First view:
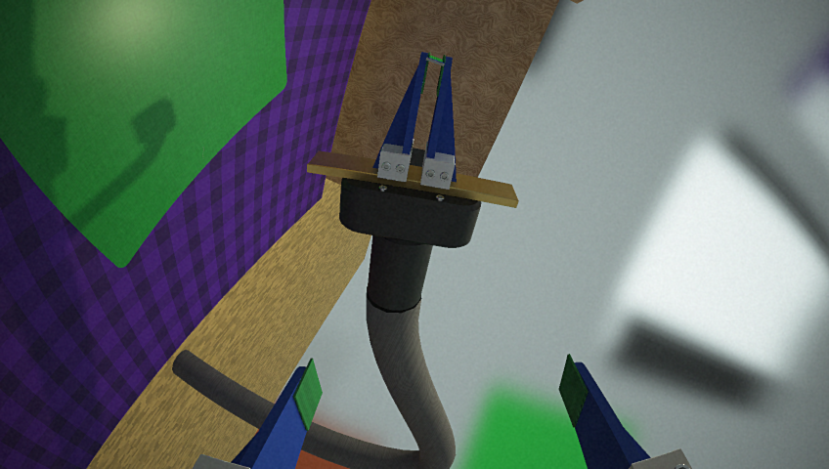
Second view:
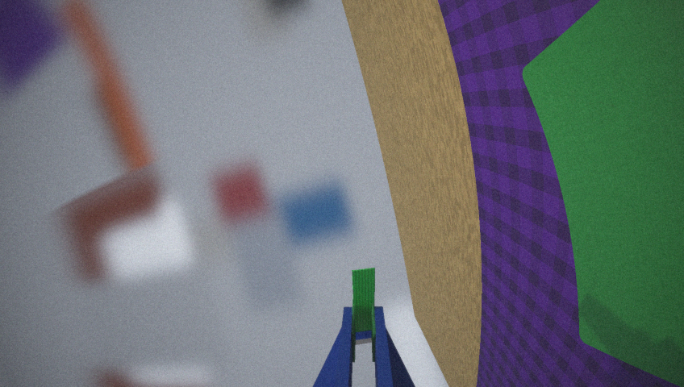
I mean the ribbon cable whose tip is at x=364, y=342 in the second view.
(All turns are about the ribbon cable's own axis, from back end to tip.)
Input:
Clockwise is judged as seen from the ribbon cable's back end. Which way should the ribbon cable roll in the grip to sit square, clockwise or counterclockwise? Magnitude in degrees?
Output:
10° clockwise
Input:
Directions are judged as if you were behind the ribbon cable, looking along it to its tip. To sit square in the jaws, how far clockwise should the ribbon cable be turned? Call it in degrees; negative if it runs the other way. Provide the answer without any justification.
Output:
10
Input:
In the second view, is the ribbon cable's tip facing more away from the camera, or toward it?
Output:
Away
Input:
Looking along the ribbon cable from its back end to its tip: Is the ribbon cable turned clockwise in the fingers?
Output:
No
